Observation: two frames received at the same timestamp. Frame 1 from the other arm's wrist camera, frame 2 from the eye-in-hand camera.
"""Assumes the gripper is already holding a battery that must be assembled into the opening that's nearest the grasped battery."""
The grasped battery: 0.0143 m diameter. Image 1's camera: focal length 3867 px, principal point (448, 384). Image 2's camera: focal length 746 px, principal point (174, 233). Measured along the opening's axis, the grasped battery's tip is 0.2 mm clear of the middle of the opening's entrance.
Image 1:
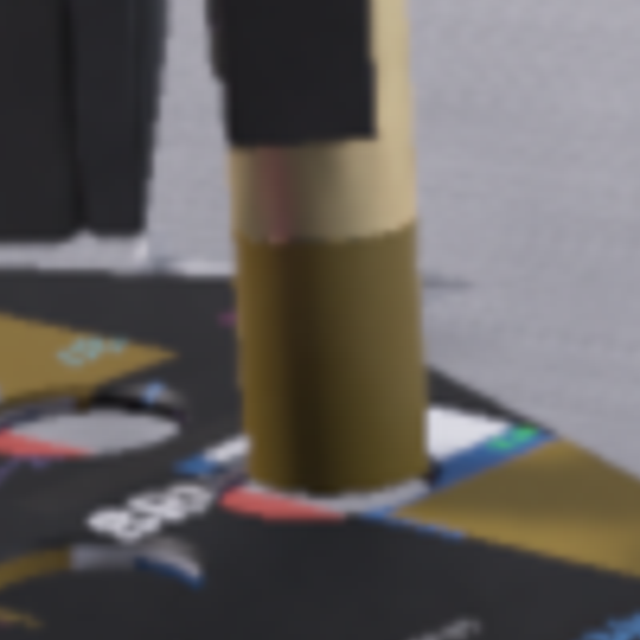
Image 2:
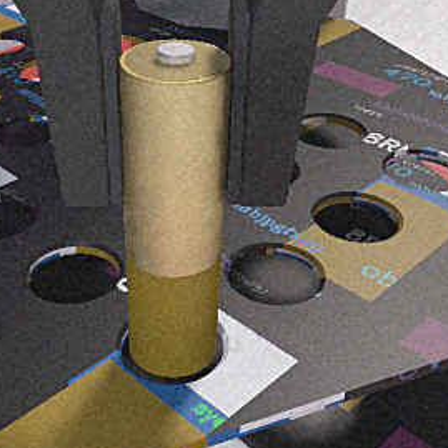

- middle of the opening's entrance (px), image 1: (323, 475)
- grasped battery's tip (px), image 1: (338, 471)
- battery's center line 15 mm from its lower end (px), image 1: (328, 286)
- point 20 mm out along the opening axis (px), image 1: (308, 227)
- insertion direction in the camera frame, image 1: [0.05, 0.95, 0.30]
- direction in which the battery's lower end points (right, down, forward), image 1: [0.05, 0.95, 0.30]
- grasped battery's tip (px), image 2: (172, 346)
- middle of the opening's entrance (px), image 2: (172, 342)
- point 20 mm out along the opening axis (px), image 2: (172, 245)
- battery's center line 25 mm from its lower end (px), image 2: (173, 222)
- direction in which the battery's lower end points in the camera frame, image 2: [-0.01, 0.81, 0.58]
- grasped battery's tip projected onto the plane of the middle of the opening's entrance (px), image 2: (172, 347)
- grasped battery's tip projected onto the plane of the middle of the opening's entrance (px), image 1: (339, 473)

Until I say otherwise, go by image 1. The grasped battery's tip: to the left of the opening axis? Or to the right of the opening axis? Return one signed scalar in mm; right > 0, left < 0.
1
